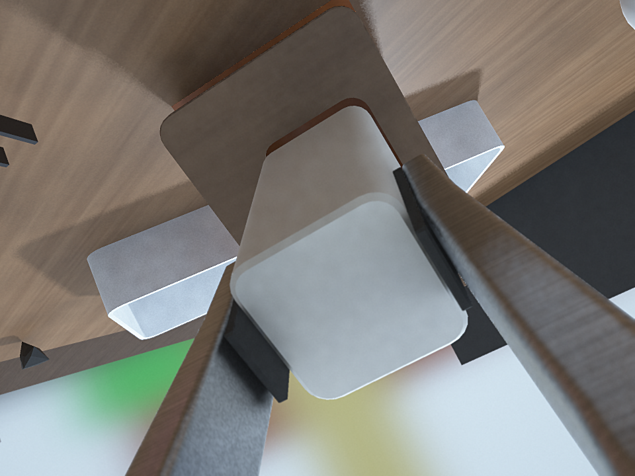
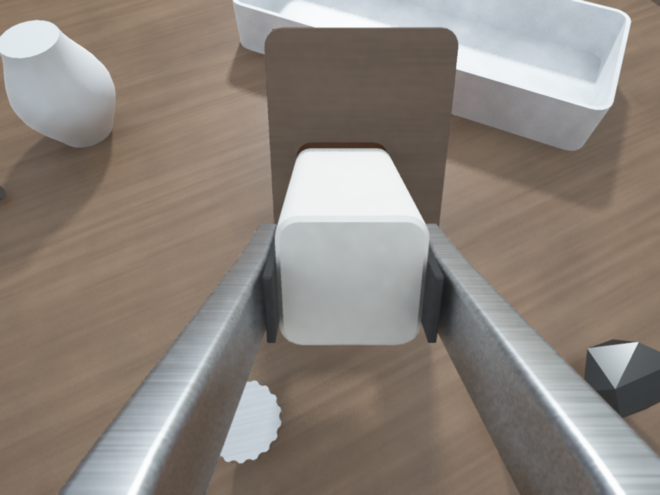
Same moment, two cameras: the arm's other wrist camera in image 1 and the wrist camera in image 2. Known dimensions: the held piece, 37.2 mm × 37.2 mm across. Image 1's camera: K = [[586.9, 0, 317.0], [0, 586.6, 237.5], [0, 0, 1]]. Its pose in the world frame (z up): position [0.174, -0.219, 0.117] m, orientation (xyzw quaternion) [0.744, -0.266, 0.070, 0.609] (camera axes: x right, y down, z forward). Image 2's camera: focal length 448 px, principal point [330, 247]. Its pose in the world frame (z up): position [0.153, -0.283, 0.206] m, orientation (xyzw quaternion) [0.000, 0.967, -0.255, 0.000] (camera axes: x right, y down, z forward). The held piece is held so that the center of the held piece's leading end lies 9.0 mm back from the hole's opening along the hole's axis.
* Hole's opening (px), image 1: [338, 170]
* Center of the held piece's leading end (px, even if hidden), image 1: [338, 180]
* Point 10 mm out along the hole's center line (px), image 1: [339, 180]
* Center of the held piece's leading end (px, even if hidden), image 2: [343, 193]
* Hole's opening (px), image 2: [341, 187]
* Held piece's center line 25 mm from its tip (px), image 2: [344, 215]
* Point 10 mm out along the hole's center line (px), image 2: [342, 194]
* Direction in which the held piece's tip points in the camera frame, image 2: [0.00, -0.42, 0.91]
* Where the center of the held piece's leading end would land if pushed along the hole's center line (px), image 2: [342, 187]
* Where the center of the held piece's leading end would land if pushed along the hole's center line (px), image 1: [337, 171]
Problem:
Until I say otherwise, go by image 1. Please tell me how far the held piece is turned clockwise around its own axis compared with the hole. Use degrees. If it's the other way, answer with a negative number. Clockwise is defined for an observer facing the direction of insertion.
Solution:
0
